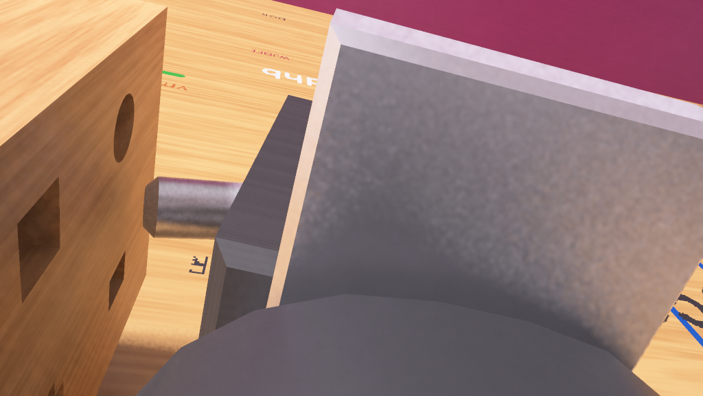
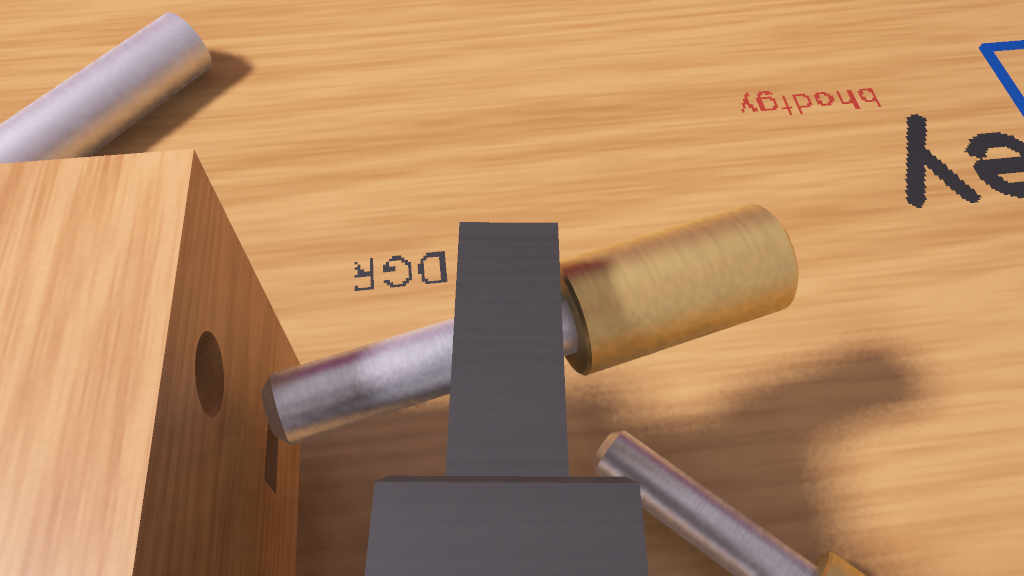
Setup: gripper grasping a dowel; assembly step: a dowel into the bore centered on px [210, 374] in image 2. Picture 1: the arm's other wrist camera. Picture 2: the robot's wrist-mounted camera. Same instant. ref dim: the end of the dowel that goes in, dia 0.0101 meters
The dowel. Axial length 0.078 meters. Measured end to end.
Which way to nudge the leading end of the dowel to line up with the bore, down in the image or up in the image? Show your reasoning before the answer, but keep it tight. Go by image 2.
Tip at [268, 413], bore at [210, 374]
Gap along the axis ≈ 3.6 mm
Pushed straight in, it lands at [241, 415]
Its miss has a component of 44.5 px down in the image
Scale that way ≈ 7.84 px/mm
Offset = 44.5 / 7.84 = 5.7 mm
=> Up
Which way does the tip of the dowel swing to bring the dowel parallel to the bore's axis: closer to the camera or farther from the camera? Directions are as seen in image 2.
Farther
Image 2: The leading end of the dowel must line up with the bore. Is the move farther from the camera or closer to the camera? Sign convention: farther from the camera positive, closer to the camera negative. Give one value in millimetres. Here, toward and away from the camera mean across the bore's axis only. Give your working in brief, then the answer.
Image 2: tip at [268, 413], bore at [210, 374]
Image 1: tip at [144, 206], bore at [124, 128]
Let g be the gap along the axis, d the offset away from image 2's camera, and s the offset downward in image 2
s ≈ 5.7 mm
In image 2 it looks 7.0 mm out along the axis: 0.95 g + 0.31 d - 0.01 s = 7.0
In image 1 it looks 11.8 mm across the axis (down is positive): 0.62 d + 0.78 s = 11.8
Solving: g = 3.6 mm, d = 11.9 mm
=> -11.9
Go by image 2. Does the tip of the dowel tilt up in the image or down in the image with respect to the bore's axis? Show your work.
Tip at [268, 413]
50 mm back along its center line: [604, 307]
If it were straight, that would be at [630, 377]
The difference has a component of 73.1 px up in the image
At about 6.93 px/mm, that's 73.1 / 6.93 = 10.5 mm
Its rear end leans asin(10.5 / 50) = 12° that way, so its tip points down in the image
=> Down
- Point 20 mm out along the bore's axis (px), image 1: [257, 153]
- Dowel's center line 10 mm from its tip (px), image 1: [207, 209]
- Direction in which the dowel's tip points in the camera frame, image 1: [-0.91, -0.06, -0.40]
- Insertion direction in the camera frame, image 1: [-0.97, -0.17, -0.19]
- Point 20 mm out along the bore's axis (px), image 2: [376, 358]
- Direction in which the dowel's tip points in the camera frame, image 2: [-0.94, 0.28, -0.21]
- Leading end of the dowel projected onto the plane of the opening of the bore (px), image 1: [121, 202]
